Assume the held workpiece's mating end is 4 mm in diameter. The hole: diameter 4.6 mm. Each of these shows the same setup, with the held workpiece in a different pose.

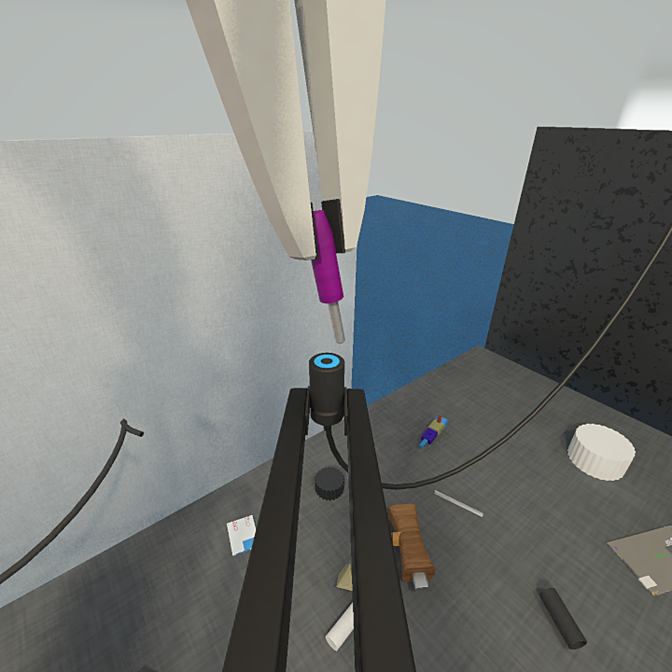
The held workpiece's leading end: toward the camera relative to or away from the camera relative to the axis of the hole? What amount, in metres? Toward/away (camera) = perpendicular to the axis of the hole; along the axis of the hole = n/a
Away, 0.0021 m
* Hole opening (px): x=326, y=361
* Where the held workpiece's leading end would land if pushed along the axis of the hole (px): x=339, y=358
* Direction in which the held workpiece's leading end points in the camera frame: [0.18, 0.86, 0.48]
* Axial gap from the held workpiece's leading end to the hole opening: 0.0072 m

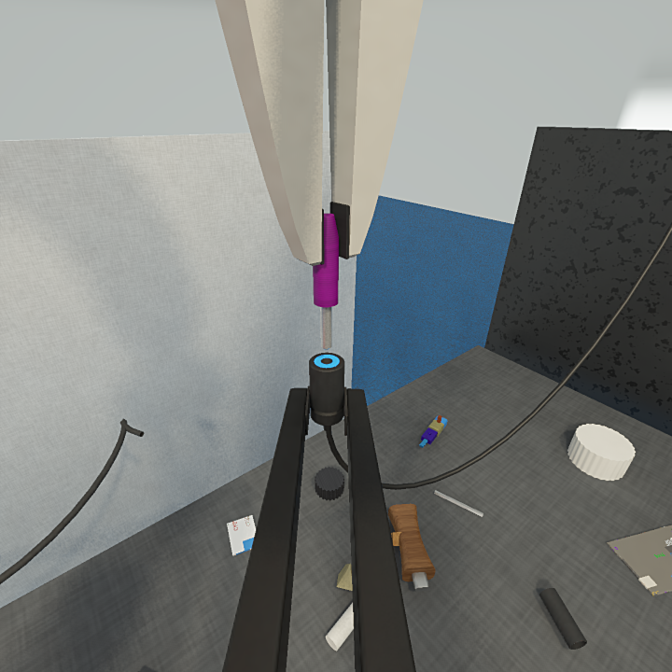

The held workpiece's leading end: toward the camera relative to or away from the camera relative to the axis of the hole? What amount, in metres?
0.0000 m
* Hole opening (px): x=326, y=361
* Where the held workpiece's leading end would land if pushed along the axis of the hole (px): x=326, y=361
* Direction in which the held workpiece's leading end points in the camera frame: [0.01, 0.89, 0.46]
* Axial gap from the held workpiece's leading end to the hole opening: 0.0058 m

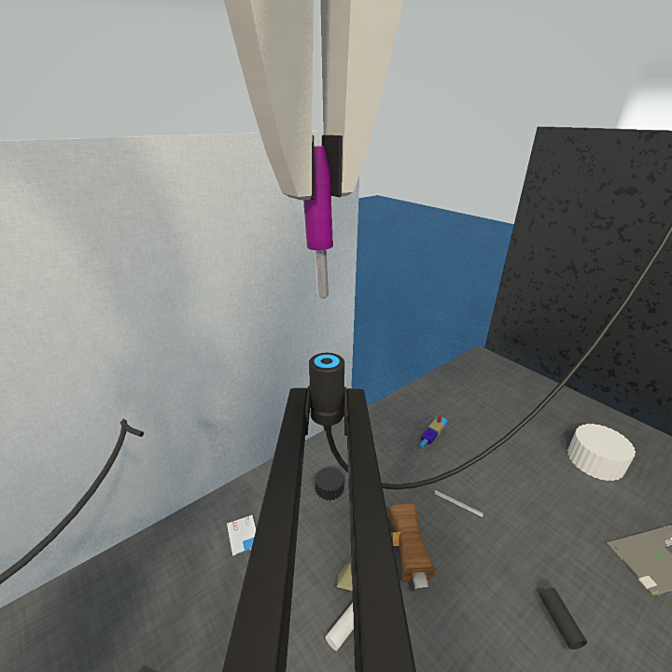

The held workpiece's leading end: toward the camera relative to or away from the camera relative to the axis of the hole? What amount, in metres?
Away, 0.0027 m
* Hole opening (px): x=326, y=361
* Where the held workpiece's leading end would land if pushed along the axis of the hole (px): x=323, y=357
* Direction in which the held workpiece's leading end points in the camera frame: [0.05, 0.87, 0.49]
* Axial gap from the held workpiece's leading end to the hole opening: 0.0249 m

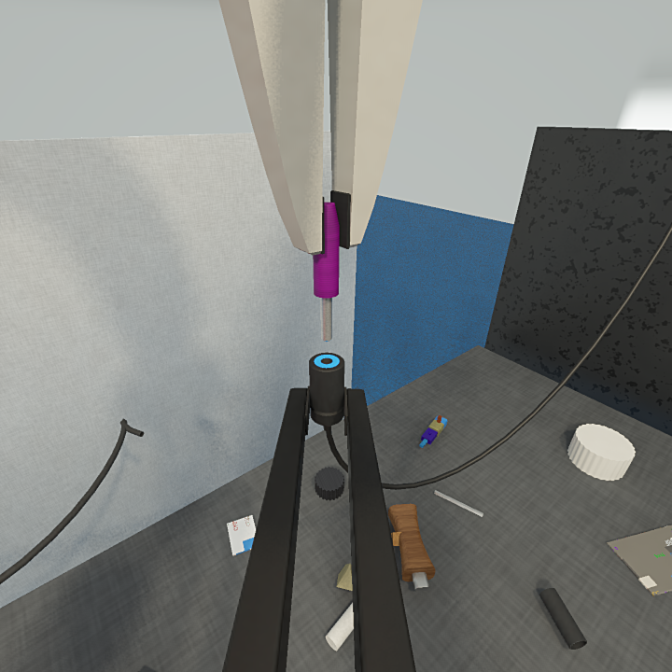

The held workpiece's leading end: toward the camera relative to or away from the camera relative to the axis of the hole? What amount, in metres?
0.0000 m
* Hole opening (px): x=326, y=361
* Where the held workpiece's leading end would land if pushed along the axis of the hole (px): x=326, y=361
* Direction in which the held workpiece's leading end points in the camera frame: [0.00, 0.89, 0.47]
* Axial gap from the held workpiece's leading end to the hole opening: 0.0092 m

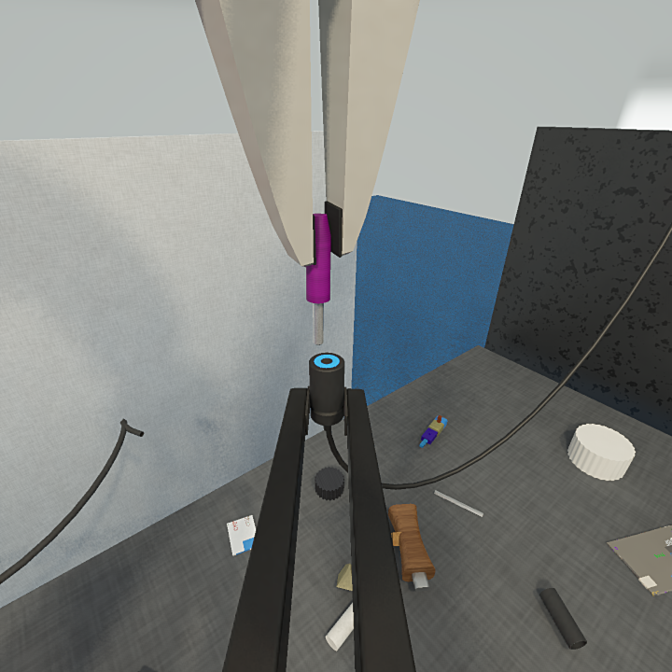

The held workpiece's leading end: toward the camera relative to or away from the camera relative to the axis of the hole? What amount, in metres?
Away, 0.0053 m
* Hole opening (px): x=326, y=361
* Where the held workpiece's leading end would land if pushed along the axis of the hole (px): x=318, y=354
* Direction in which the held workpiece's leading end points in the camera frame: [-0.01, 0.90, 0.43]
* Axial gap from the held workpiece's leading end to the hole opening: 0.0046 m

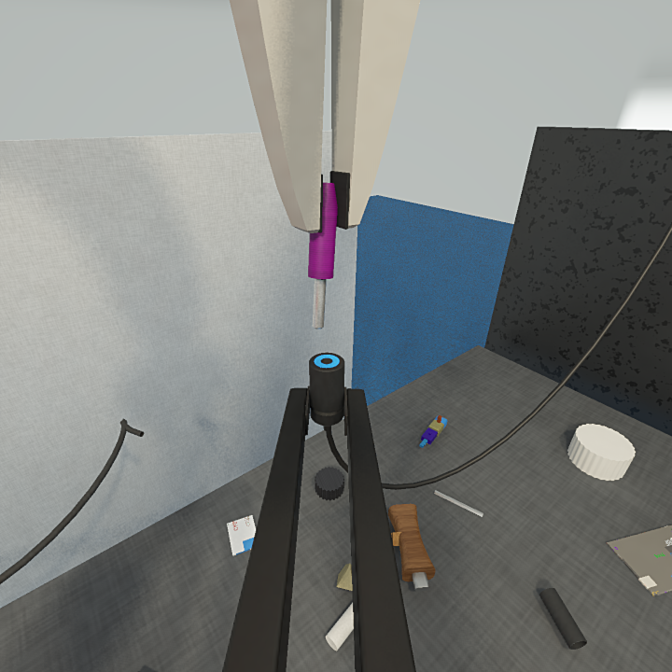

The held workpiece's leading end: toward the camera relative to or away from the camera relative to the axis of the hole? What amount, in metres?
Toward, 0.0025 m
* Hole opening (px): x=326, y=361
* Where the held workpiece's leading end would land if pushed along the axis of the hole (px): x=318, y=364
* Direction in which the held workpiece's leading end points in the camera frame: [-0.06, 0.95, 0.31]
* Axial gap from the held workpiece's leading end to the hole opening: 0.0152 m

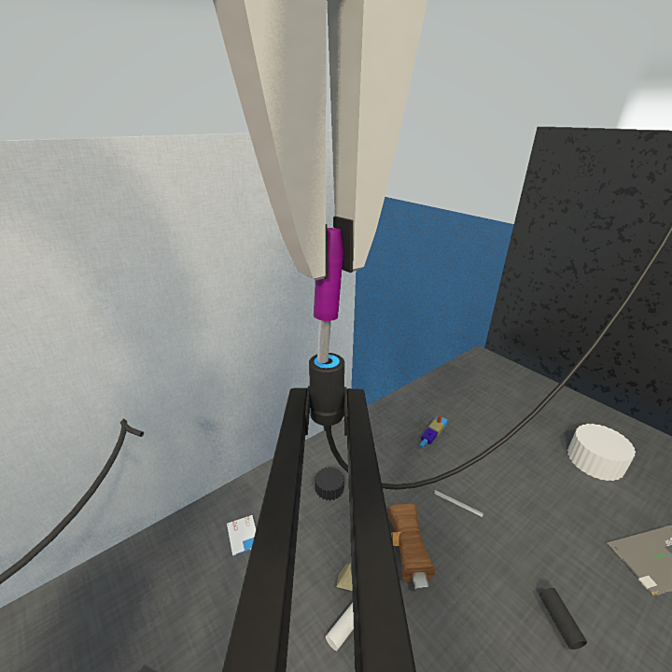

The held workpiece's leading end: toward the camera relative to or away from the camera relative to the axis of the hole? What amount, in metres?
Toward, 0.0029 m
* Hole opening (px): x=326, y=361
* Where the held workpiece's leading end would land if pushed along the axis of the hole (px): x=322, y=365
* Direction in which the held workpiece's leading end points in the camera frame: [-0.07, 0.90, 0.42]
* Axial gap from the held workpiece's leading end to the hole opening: 0.0017 m

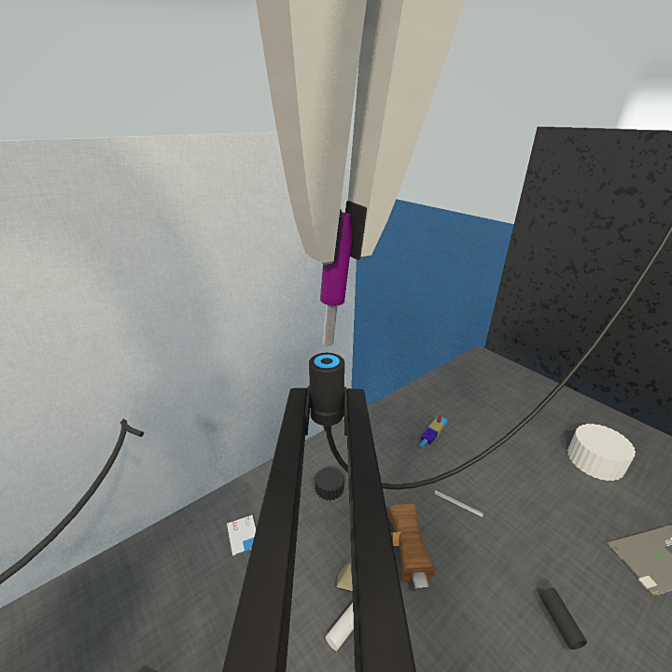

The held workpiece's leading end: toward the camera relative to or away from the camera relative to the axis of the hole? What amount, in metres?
Away, 0.0015 m
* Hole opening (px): x=326, y=361
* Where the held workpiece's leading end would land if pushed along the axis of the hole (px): x=327, y=359
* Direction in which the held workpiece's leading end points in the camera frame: [-0.09, 0.86, 0.51]
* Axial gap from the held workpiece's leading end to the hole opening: 0.0064 m
